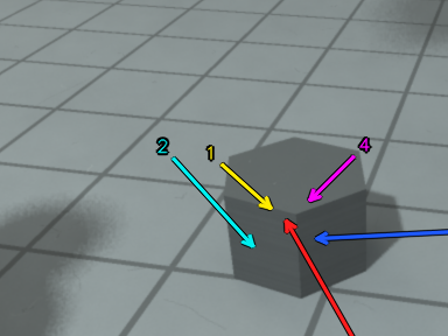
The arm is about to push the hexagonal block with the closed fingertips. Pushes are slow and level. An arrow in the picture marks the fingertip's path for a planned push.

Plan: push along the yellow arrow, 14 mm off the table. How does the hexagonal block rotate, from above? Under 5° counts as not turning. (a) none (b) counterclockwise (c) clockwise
b
